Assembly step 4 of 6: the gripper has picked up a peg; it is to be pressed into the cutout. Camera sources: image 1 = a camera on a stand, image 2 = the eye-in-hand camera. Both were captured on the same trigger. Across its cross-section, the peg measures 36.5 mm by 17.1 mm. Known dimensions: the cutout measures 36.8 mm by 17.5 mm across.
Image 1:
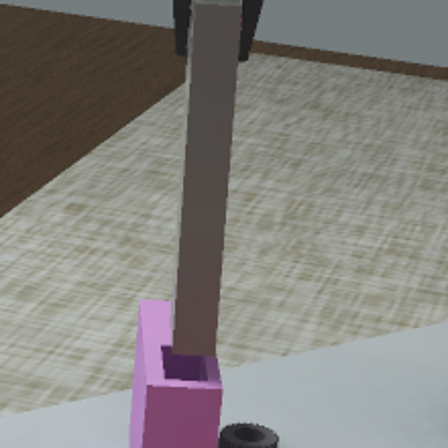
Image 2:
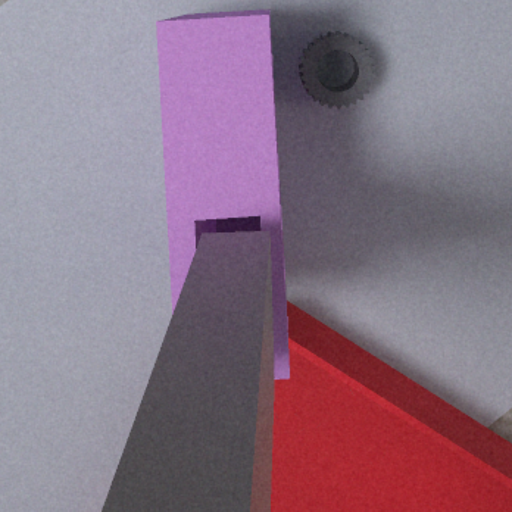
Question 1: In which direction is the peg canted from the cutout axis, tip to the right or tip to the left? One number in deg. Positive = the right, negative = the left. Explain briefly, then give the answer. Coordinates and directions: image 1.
Tip at [192, 338]
50 mm back along its center line: [200, 219]
If it were straight, that would be at [203, 220]
The difference has a component of 2.7 px to the left
At about 2.55 px/mm, that's 2.7 / 2.55 = 1.1 mm
Its back end leans asin(1.1 / 50) = 1° that way, so its tip points to the right
Answer: 1
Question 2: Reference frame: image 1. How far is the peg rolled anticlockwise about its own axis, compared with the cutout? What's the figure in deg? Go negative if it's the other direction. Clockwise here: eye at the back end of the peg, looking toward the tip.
-2
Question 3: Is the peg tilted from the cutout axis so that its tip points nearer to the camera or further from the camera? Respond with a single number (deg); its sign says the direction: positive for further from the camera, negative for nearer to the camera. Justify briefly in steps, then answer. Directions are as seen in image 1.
If it were straight, the peg would be seen about 69° from end-on
It's seen about 69° from end-on
Its back end leans 69 - 69 = 0°
Answer: 0
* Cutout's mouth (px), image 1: [183, 363]
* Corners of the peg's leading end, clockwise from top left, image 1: [170, 321], [211, 324], [215, 356], [171, 354]
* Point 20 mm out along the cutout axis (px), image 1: [188, 317]
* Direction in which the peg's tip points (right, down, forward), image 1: [-0.06, 0.90, 0.43]
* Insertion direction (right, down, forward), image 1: [-0.09, 0.90, 0.43]
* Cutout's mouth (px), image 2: [231, 287]
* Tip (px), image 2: [238, 305]
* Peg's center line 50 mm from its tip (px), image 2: [217, 436]
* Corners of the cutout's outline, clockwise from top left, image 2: [194, 220], [260, 215], [268, 354], [202, 359]
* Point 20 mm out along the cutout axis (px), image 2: [226, 324]
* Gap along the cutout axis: 10.7 mm
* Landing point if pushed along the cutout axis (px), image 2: [240, 286]
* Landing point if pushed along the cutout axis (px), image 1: [189, 363]
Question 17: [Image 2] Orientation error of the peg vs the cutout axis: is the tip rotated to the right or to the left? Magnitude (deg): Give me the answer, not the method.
Right, 1°
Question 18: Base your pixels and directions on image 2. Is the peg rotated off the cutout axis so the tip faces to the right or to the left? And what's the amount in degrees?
Right, 1°
